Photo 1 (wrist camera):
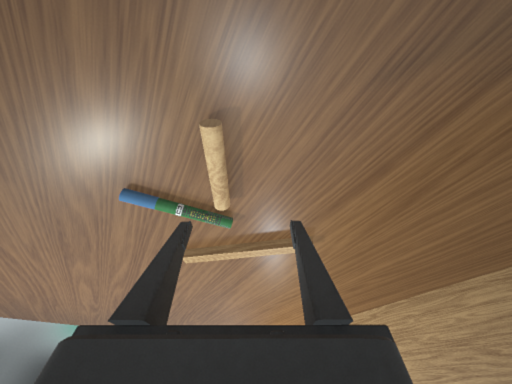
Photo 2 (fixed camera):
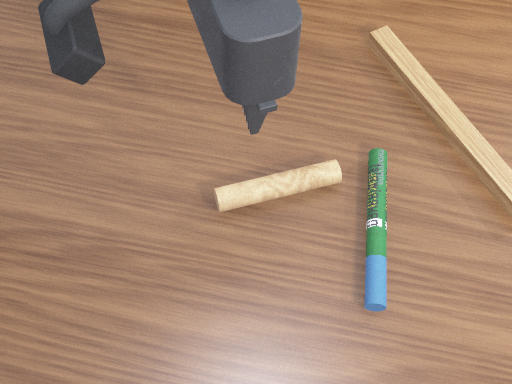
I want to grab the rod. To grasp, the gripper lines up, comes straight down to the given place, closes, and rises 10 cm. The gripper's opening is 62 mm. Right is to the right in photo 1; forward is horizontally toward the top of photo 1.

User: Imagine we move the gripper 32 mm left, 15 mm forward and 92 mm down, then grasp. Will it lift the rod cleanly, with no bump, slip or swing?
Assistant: Yes

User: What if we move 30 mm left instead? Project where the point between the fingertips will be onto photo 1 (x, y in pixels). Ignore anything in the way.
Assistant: (193, 223)

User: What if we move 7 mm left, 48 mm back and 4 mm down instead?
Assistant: (236, 255)
